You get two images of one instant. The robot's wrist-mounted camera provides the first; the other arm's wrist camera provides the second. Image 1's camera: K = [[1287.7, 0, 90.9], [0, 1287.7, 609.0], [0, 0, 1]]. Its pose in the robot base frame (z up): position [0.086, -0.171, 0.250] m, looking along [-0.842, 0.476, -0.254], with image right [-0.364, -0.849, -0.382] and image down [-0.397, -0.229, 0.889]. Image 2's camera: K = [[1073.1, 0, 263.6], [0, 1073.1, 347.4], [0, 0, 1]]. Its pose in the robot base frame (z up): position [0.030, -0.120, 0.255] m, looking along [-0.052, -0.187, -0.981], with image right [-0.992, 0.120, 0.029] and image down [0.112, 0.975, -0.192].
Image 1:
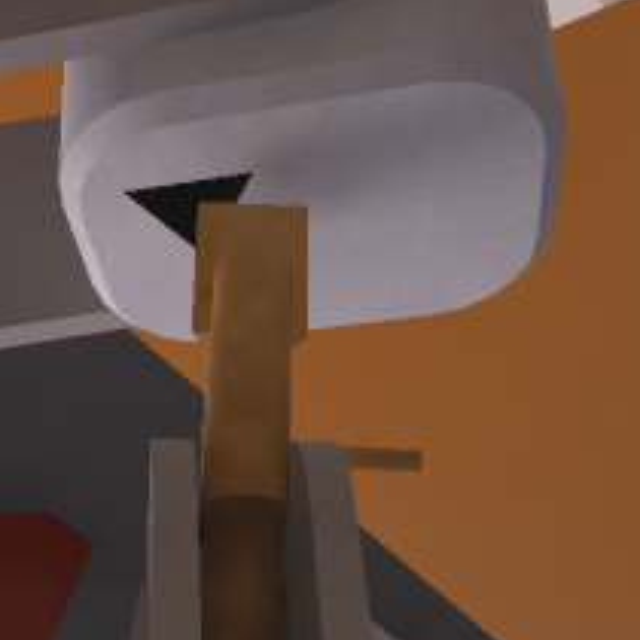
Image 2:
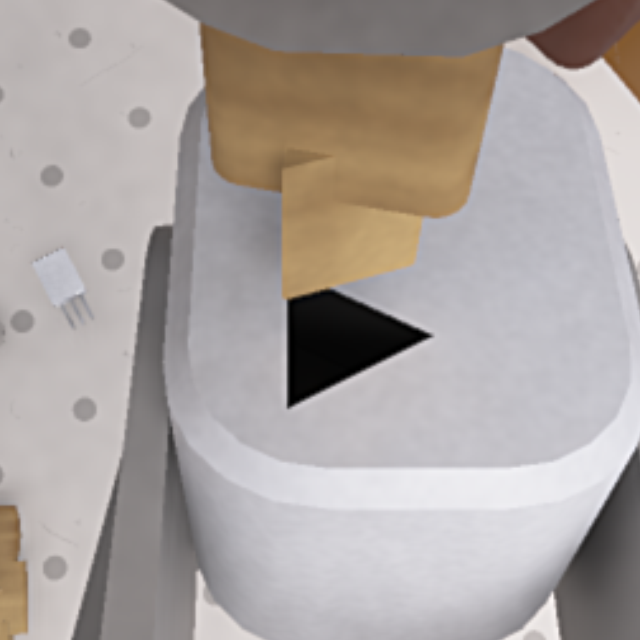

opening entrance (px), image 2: (336, 335)
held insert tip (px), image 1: (250, 224)

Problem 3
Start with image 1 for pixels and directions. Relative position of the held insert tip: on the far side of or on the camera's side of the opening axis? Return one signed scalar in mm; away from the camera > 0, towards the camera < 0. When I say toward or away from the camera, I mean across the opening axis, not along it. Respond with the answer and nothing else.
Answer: -0.5

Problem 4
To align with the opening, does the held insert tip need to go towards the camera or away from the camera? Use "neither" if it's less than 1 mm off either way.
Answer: neither
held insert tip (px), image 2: (335, 253)
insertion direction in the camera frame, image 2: [0.02, 0.55, 0.83]
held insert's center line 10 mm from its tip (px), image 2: (345, 114)
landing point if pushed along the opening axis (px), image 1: (249, 200)
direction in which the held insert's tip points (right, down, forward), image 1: [0.08, -0.91, 0.40]

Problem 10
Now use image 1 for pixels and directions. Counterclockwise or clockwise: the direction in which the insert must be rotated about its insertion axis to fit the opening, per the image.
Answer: counterclockwise

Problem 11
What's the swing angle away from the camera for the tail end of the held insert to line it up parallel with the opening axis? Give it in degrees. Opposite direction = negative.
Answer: 0
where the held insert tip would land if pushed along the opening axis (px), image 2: (334, 277)
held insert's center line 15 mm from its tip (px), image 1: (244, 424)
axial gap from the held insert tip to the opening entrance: 2.0 mm
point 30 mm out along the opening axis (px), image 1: (196, 627)
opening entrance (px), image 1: (193, 208)
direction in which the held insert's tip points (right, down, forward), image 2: [0.02, 0.51, 0.86]
